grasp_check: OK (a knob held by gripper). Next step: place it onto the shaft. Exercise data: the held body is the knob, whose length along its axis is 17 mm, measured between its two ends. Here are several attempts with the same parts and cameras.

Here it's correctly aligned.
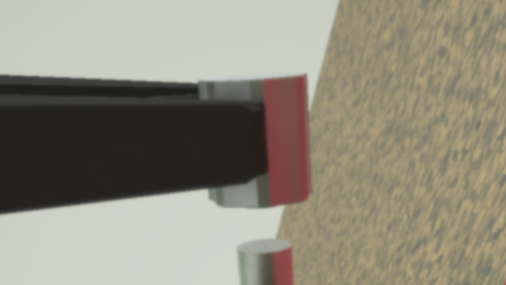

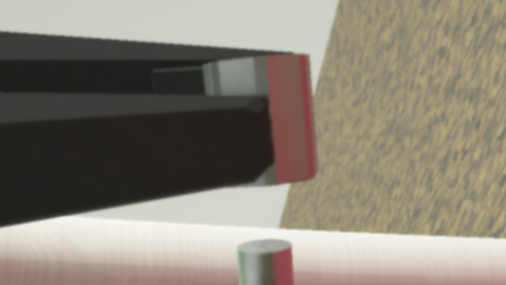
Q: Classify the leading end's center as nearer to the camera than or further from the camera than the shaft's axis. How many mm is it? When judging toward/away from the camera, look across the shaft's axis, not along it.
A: 1.5 mm further
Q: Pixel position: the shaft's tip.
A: (264, 245)
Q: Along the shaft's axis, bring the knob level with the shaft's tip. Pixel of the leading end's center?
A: (271, 242)
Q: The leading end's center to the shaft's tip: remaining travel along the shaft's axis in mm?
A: 9.4 mm

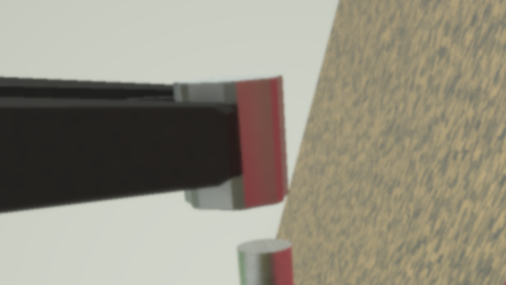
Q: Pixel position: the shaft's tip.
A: (264, 245)
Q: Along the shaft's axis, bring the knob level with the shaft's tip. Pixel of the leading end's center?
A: (241, 247)
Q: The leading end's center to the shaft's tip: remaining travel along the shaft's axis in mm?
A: 7.1 mm

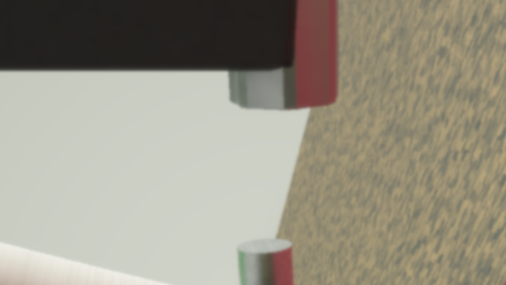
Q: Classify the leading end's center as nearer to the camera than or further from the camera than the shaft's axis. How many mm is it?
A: 0.7 mm nearer
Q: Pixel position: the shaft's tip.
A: (264, 245)
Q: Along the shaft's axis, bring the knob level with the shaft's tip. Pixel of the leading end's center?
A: (292, 245)
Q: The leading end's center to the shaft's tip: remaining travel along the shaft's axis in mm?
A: 20.7 mm

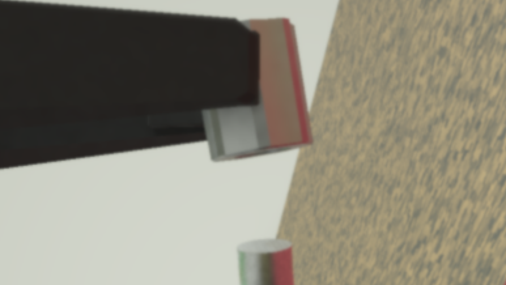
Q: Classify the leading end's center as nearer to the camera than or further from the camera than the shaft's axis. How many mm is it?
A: 2.2 mm further
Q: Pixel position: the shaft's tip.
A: (264, 245)
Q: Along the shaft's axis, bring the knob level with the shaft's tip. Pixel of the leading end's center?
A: (268, 241)
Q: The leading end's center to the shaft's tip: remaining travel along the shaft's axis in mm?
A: 13.4 mm

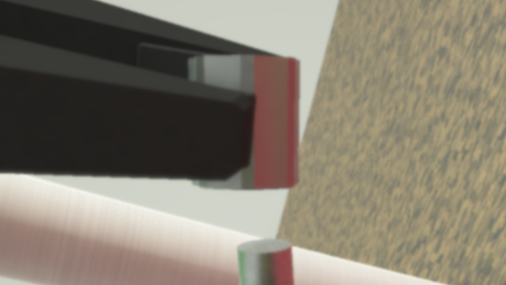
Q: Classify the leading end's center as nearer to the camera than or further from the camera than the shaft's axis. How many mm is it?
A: 3.0 mm nearer
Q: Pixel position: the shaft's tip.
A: (264, 245)
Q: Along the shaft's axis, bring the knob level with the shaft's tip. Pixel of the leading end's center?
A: (250, 251)
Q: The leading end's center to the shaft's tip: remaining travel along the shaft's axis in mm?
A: 9.7 mm

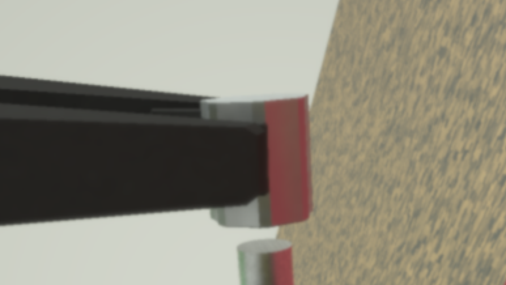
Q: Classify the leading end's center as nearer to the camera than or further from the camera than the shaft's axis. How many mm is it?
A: 0.1 mm nearer
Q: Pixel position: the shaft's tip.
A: (264, 245)
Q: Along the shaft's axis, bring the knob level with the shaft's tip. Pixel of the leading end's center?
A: (264, 245)
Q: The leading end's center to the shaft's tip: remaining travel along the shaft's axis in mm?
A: 4.3 mm
